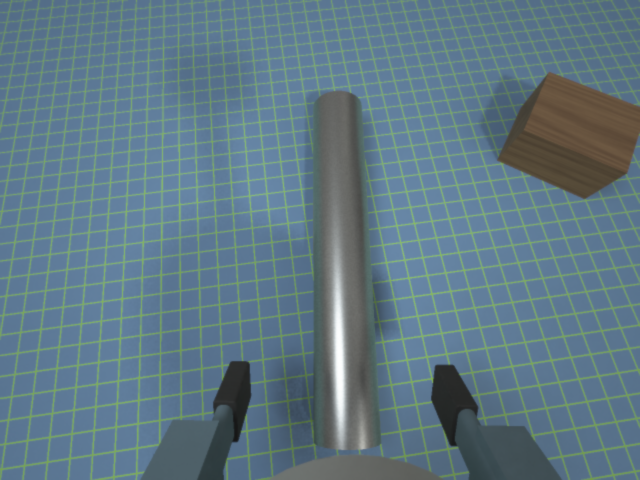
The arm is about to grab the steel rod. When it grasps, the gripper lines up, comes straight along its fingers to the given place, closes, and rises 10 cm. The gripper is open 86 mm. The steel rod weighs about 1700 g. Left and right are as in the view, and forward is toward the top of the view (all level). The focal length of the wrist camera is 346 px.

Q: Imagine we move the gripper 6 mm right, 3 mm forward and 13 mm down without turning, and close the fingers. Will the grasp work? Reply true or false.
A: false
